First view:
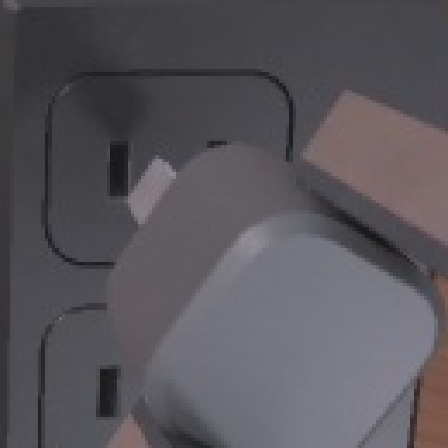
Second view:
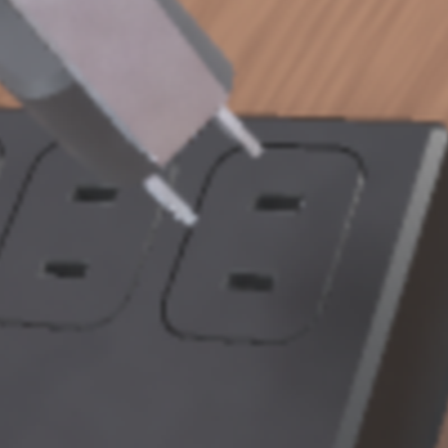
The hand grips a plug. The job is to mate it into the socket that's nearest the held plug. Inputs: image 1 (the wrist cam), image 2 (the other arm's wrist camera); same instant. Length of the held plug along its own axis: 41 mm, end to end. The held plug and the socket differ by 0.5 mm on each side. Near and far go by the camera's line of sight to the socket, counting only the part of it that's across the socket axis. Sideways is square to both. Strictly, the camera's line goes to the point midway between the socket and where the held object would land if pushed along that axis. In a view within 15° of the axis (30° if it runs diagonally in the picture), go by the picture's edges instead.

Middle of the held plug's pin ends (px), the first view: (190, 206)
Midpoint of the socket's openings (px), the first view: (168, 170)
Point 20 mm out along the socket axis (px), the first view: (210, 212)
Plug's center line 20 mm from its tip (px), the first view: (235, 272)
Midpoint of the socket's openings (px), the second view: (263, 240)
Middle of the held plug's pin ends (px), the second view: (215, 179)
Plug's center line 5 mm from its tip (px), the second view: (197, 159)
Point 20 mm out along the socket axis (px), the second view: (200, 166)
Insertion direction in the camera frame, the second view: [0.31, 0.56, 0.77]
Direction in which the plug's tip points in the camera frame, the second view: [0.38, 0.58, 0.73]
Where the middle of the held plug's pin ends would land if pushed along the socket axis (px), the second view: (261, 234)
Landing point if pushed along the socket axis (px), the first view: (160, 175)
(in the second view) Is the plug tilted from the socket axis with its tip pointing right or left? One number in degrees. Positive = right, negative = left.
2
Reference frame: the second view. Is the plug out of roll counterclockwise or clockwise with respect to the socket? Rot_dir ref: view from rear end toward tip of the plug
Clockwise
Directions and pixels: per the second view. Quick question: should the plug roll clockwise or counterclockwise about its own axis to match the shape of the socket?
Counterclockwise
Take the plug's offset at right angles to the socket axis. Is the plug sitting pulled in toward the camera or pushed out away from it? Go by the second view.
Pushed out away from the camera, 1.1 mm.
